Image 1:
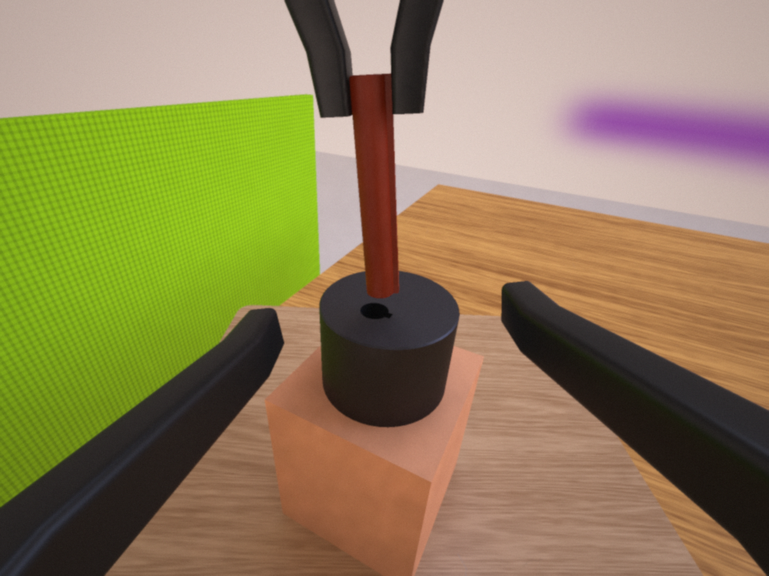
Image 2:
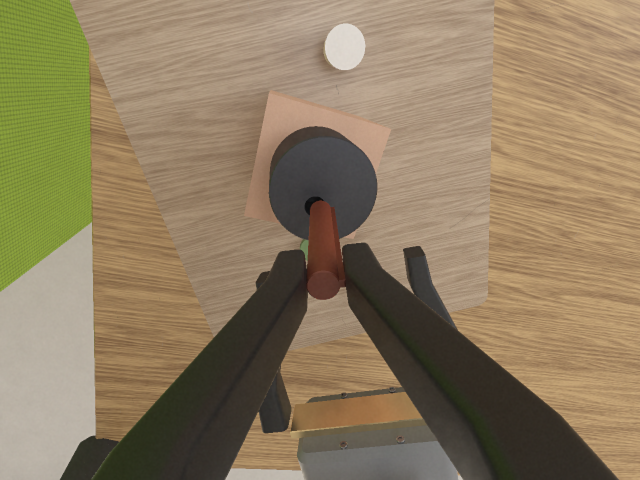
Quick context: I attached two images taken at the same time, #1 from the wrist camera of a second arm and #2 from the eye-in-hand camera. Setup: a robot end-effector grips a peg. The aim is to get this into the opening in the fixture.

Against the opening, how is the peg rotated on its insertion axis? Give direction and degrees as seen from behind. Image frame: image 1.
Anticlockwise 22°
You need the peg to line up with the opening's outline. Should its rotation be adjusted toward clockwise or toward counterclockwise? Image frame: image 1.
It should be adjusted toward clockwise.
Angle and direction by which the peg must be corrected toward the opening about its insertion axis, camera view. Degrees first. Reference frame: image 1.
22° clockwise
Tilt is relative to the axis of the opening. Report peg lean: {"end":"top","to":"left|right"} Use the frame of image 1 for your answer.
{"end":"top","to":"left"}
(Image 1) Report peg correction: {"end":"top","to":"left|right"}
{"end":"top","to":"right"}
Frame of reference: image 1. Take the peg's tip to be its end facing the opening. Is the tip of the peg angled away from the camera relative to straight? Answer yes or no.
no
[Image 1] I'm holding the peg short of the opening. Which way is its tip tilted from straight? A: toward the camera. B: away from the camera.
A
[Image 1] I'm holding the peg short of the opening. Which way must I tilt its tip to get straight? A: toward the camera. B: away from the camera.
B
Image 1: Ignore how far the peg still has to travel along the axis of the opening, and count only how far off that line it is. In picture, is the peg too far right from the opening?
Yes
